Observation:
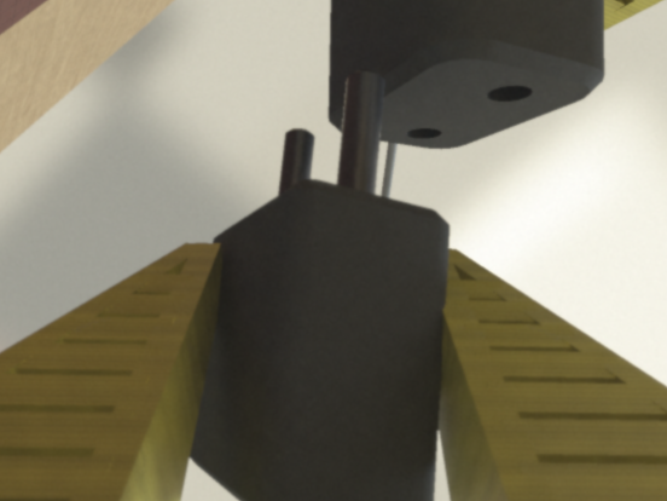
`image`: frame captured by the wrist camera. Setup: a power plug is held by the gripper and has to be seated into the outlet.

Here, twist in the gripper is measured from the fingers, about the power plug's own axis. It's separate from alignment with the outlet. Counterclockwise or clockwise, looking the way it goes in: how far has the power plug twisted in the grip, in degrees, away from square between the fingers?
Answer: clockwise, 25 degrees
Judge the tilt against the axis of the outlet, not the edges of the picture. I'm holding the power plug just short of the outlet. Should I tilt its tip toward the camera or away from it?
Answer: Toward the camera.
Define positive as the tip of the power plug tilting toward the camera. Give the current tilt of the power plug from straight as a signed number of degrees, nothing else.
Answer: -8
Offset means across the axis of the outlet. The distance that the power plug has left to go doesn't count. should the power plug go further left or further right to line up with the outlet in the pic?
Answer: further right
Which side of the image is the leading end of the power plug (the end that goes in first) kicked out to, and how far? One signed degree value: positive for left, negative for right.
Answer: -4°
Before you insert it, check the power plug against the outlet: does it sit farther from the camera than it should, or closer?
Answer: Closer
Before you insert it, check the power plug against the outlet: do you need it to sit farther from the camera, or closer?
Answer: Farther
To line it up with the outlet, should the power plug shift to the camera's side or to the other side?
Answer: the other side
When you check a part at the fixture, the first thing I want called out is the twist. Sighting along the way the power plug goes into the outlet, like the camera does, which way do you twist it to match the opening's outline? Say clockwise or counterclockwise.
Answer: counterclockwise
